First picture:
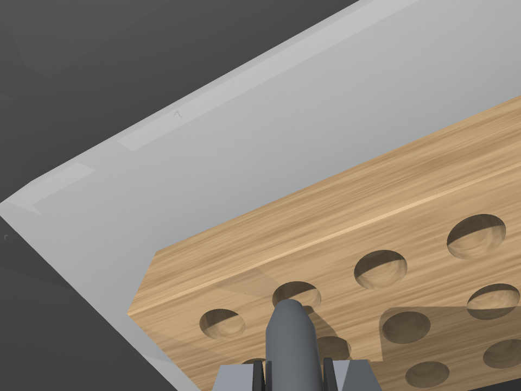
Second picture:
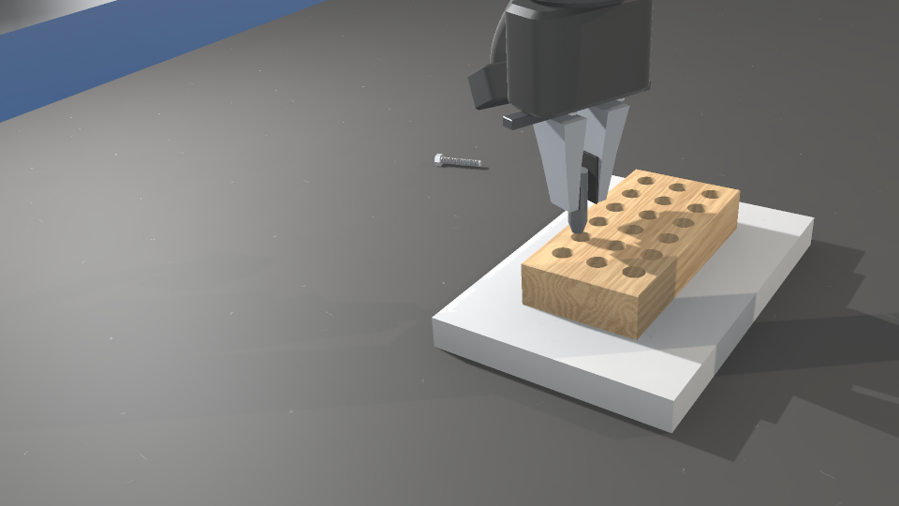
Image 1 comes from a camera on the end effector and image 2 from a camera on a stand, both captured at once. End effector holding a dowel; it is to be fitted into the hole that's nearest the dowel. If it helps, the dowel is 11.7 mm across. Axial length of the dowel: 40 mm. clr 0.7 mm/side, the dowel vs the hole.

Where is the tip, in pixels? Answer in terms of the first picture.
x=289, y=309

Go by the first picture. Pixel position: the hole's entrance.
x=296, y=299

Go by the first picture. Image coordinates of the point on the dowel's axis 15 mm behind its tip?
x=292, y=363

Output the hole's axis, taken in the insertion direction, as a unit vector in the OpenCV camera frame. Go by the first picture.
[0.03, -0.48, 0.88]

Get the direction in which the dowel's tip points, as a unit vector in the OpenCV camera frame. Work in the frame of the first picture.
[0.02, -0.48, 0.88]

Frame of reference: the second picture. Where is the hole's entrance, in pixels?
x=581, y=236

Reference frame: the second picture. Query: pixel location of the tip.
x=577, y=231

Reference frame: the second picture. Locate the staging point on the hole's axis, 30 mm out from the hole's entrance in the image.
x=581, y=192

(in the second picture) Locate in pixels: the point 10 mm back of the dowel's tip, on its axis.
x=577, y=216

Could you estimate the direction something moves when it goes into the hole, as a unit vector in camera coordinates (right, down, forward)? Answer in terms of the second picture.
[0.07, 0.88, 0.48]

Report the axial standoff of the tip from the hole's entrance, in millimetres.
4.2 mm

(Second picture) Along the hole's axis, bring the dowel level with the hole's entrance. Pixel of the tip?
x=577, y=237

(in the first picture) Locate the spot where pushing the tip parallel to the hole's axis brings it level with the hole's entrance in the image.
x=288, y=296

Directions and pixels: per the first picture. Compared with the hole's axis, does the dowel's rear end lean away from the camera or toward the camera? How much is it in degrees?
0°

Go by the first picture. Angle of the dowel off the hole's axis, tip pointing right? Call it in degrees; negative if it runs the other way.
-1

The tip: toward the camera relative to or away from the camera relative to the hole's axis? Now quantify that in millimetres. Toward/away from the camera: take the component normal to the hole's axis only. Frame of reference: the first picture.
Toward, 1.2 mm

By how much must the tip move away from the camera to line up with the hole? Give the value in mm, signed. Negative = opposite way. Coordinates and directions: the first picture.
1.2
